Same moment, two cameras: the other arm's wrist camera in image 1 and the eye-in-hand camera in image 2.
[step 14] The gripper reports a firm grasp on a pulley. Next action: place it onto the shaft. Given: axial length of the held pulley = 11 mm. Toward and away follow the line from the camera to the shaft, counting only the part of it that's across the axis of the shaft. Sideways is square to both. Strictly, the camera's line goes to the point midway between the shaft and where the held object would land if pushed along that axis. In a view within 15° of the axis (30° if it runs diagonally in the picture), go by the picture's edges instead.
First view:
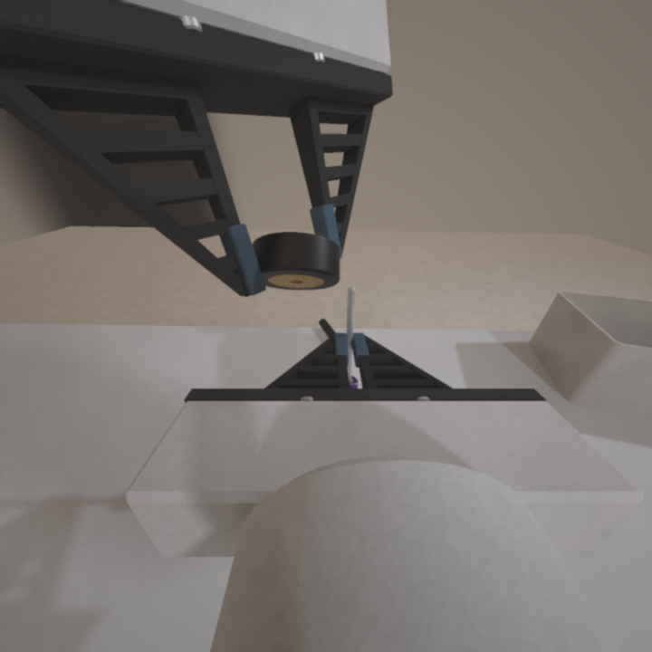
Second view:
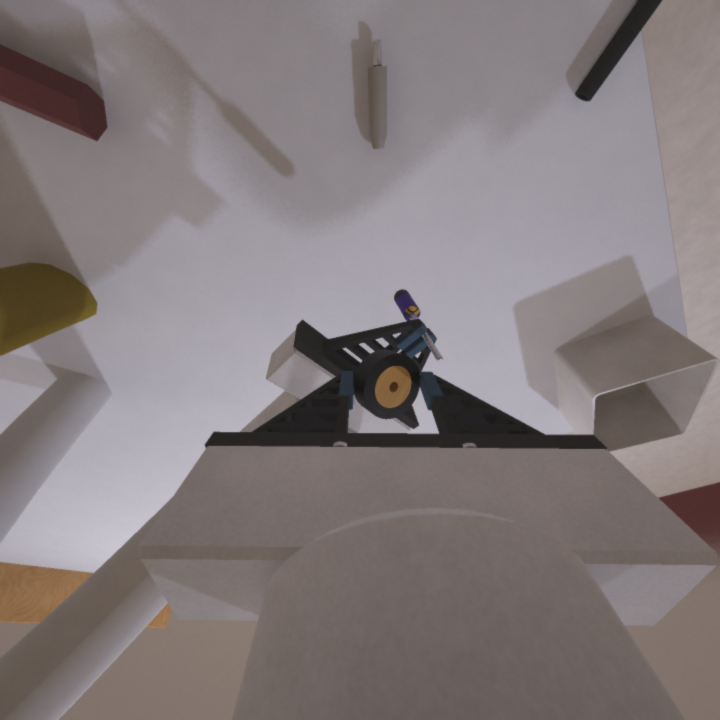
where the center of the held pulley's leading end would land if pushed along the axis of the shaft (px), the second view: [376, 367]
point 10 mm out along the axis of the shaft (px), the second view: [448, 372]
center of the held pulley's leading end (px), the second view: [380, 380]
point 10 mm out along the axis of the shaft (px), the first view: [352, 264]
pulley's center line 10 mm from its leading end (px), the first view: [297, 253]
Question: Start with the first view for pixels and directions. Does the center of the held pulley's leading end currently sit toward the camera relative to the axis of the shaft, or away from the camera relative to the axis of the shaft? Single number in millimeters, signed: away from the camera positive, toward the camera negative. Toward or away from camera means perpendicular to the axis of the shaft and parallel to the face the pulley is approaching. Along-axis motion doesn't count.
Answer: -24.5
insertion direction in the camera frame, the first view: [0.00, 0.90, 0.44]
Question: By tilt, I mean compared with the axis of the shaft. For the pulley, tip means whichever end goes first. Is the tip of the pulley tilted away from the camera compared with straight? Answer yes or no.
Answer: no
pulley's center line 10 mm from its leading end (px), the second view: [392, 386]
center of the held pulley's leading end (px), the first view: [296, 282]
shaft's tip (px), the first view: [351, 287]
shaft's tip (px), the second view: [440, 360]
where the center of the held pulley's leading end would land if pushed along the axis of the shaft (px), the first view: [297, 308]
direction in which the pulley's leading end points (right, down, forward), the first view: [-0.01, 1.00, -0.06]
